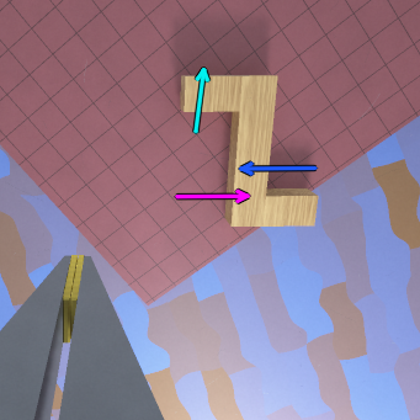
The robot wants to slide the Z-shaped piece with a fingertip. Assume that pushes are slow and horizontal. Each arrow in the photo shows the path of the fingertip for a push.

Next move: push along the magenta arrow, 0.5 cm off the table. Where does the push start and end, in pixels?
From (177, 196) to (247, 196)

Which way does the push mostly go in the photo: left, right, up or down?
right

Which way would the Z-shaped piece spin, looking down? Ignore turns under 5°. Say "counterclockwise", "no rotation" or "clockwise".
counterclockwise
